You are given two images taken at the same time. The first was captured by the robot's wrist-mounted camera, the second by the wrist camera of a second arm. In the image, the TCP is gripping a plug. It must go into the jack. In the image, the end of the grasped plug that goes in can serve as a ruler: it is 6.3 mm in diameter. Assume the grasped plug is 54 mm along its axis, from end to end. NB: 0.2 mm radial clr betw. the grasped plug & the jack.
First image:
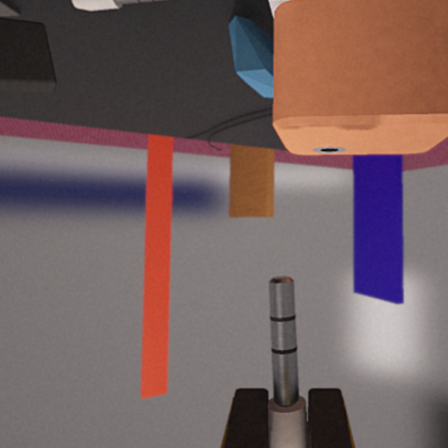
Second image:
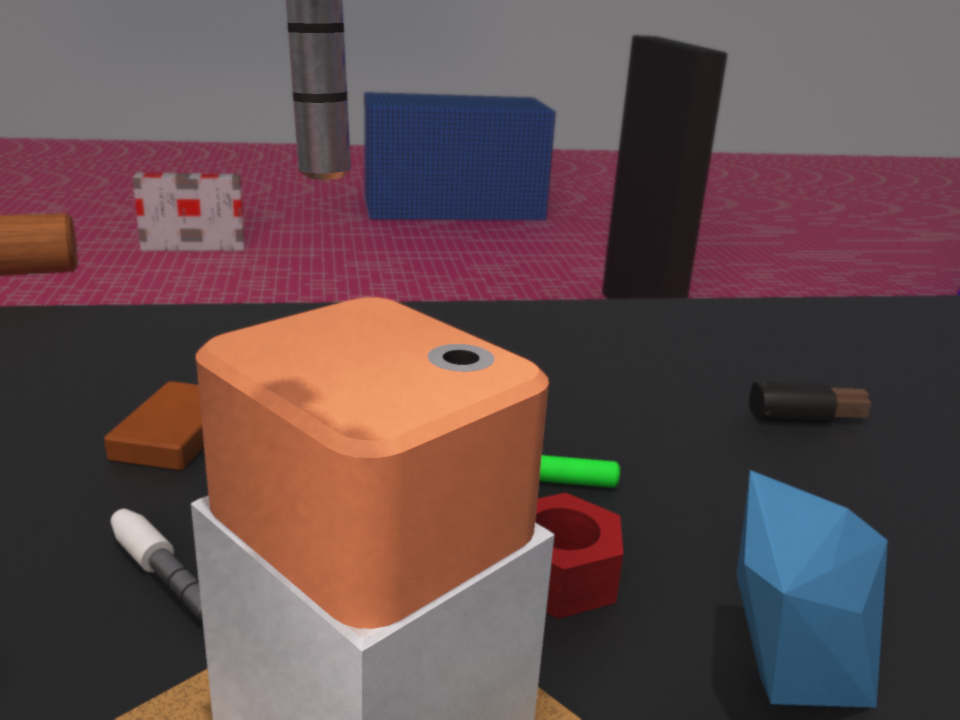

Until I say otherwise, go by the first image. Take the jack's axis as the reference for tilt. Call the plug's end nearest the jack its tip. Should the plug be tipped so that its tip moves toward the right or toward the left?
Its tip should move toward the right.

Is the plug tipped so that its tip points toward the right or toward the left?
Its tip points toward the left.

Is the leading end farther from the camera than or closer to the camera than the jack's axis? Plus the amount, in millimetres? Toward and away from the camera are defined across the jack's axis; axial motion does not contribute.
36.4 mm closer

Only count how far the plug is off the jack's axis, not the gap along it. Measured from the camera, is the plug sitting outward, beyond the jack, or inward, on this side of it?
Inward
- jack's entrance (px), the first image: (329, 150)
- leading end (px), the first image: (281, 277)
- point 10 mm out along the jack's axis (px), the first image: (329, 178)
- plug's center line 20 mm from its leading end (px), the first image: (284, 360)
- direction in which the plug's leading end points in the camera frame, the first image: [-0.05, -1.00, 0.07]
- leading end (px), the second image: (325, 176)
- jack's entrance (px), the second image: (461, 357)
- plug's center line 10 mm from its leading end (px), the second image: (319, 90)
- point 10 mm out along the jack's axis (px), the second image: (463, 304)
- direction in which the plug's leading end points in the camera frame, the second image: [-0.01, 0.92, 0.39]
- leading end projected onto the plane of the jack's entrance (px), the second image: (331, 452)
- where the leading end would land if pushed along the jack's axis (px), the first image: (282, 121)

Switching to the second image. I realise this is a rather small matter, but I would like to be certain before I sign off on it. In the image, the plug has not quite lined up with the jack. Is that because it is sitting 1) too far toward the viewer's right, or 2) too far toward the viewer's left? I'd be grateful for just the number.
2

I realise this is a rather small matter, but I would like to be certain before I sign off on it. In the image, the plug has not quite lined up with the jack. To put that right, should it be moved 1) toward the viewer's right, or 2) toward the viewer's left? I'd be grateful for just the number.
1

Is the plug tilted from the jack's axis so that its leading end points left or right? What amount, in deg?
3° right

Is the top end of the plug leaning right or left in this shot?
Left.
